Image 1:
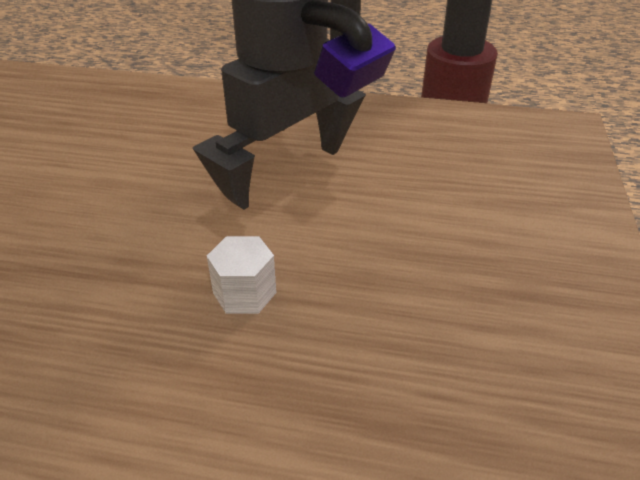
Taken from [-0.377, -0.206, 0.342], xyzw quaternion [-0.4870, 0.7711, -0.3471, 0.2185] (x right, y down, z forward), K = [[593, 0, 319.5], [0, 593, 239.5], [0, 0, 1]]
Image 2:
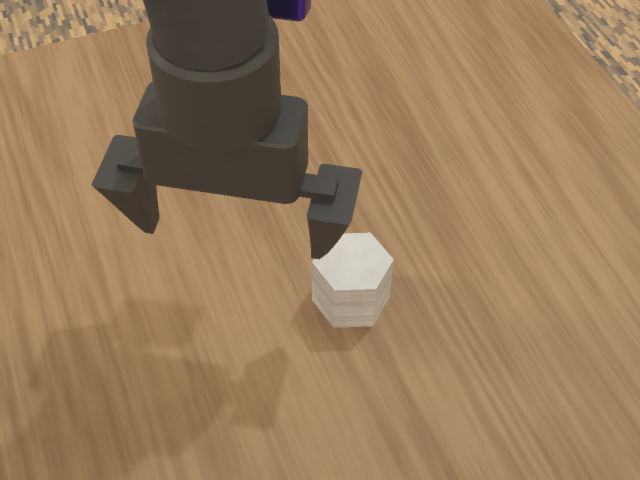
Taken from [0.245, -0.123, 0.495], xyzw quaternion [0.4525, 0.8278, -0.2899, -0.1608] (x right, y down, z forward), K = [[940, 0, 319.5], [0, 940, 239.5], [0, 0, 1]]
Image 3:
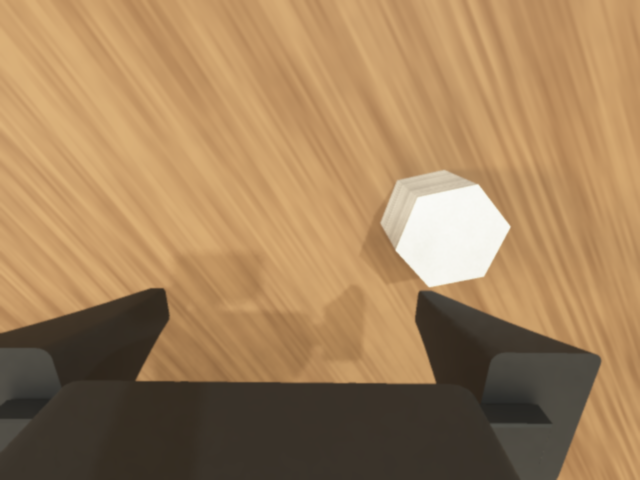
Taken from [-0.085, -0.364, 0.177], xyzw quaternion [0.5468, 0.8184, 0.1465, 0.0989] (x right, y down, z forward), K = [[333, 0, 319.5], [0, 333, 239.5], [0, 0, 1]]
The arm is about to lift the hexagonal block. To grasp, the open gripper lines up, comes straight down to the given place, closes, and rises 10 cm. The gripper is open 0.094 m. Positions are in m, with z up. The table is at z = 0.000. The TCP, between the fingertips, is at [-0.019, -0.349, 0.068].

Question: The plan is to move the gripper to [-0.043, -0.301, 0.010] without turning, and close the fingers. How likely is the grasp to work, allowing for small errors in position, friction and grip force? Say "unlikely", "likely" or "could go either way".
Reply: likely

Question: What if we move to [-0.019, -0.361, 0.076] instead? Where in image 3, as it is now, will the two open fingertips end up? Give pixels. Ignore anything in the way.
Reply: [121, 304] and [391, 306]

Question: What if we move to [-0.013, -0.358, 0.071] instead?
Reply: [134, 312] and [388, 314]
